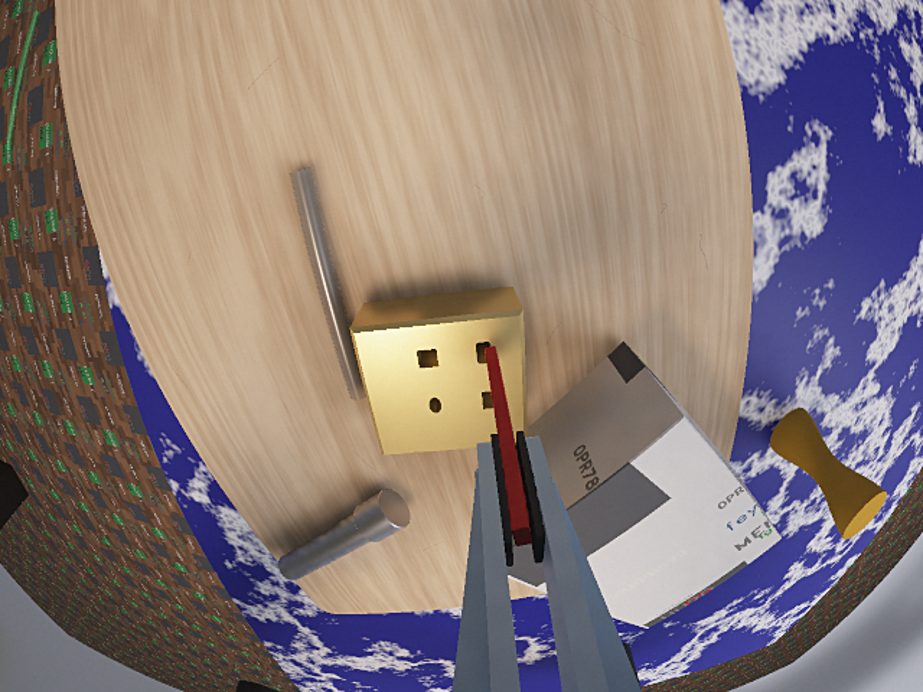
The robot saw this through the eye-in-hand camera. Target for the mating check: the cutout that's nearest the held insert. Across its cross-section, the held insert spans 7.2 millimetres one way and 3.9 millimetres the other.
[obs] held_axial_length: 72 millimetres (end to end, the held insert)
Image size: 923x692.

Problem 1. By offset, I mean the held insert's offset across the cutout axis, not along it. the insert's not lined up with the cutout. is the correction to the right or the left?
to the left
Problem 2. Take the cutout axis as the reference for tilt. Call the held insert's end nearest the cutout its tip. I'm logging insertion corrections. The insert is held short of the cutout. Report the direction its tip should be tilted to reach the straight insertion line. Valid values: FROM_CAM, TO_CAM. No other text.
FROM_CAM
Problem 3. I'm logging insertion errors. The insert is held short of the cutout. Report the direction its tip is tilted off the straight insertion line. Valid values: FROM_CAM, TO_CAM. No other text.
TO_CAM
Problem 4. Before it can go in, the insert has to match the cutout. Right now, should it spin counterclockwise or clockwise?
clockwise
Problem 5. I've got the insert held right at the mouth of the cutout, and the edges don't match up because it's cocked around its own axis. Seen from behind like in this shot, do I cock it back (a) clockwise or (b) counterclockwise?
a
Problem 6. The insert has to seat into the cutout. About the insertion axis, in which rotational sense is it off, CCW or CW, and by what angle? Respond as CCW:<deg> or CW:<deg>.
CCW:8
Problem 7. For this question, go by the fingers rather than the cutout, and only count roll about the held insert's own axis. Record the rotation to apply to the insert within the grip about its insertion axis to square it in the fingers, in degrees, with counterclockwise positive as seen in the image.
-8°
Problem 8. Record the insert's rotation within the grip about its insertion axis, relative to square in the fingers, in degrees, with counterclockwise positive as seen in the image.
+8°
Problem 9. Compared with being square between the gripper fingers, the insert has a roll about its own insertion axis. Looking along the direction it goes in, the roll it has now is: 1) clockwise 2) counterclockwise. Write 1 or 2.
2
